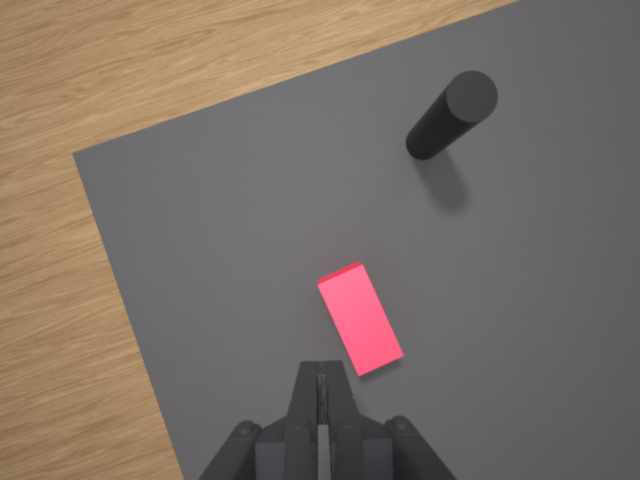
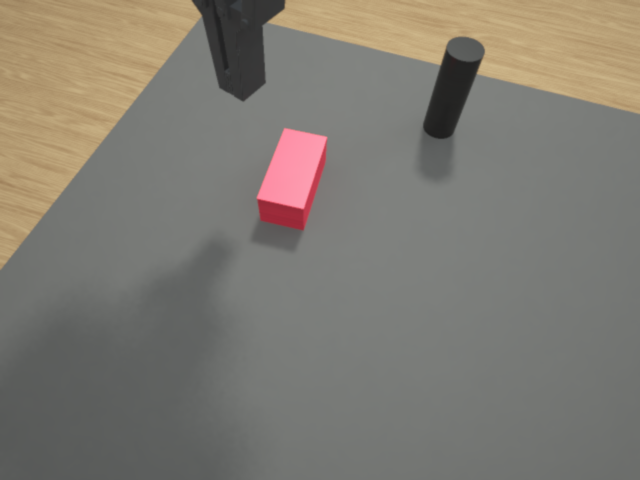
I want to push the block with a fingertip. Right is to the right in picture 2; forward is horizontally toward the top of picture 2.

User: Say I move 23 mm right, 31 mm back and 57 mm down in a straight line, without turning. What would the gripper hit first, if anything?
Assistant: Nothing
